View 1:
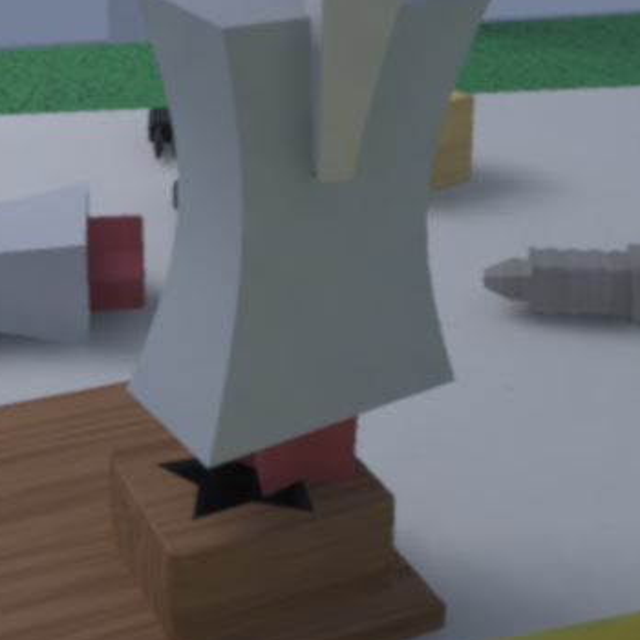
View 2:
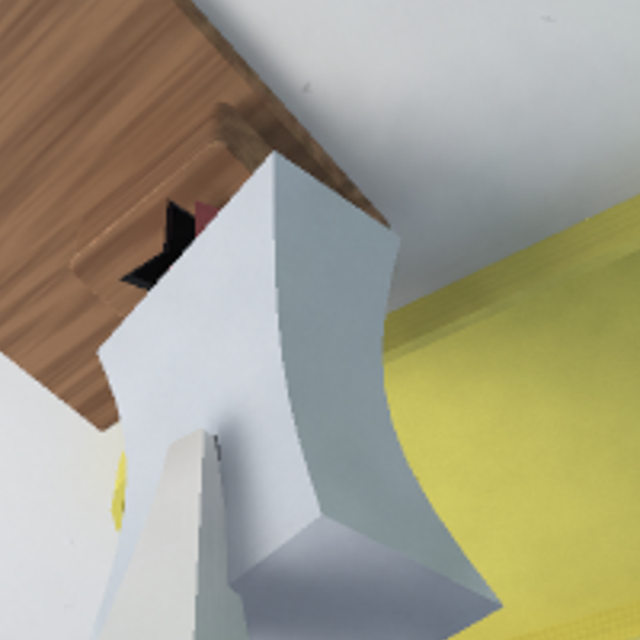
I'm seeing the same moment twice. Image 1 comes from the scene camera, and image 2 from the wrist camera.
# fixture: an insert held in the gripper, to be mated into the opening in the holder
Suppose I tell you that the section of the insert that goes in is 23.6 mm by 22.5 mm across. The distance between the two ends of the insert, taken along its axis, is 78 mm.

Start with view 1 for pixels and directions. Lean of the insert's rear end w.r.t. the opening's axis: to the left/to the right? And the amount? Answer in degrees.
right, 2°

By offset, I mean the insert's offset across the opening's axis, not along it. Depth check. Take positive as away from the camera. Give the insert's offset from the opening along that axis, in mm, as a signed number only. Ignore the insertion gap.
+3

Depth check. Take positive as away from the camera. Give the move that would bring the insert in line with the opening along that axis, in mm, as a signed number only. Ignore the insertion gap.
-3

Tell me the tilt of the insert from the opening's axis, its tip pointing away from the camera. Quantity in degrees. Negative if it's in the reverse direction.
5

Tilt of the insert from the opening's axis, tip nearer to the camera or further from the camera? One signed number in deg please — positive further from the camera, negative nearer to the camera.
5

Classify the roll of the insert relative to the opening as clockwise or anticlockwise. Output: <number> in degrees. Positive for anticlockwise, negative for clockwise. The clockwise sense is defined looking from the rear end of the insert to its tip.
11

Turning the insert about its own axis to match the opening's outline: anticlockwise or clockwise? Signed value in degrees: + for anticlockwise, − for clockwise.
-11

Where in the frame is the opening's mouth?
[249, 473]

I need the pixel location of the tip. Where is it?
[291, 455]

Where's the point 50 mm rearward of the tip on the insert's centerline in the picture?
[306, 169]

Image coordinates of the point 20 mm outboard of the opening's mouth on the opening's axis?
[249, 358]

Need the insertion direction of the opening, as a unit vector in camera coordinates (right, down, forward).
[-0.03, 0.97, 0.25]

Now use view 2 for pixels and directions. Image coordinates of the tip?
[237, 249]

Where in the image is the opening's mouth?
[207, 273]

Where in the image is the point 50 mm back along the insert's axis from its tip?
[252, 471]

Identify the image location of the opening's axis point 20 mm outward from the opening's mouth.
[201, 342]

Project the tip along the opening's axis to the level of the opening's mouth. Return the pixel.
[237, 246]

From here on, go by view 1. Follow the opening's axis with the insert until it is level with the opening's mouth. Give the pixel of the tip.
[291, 461]
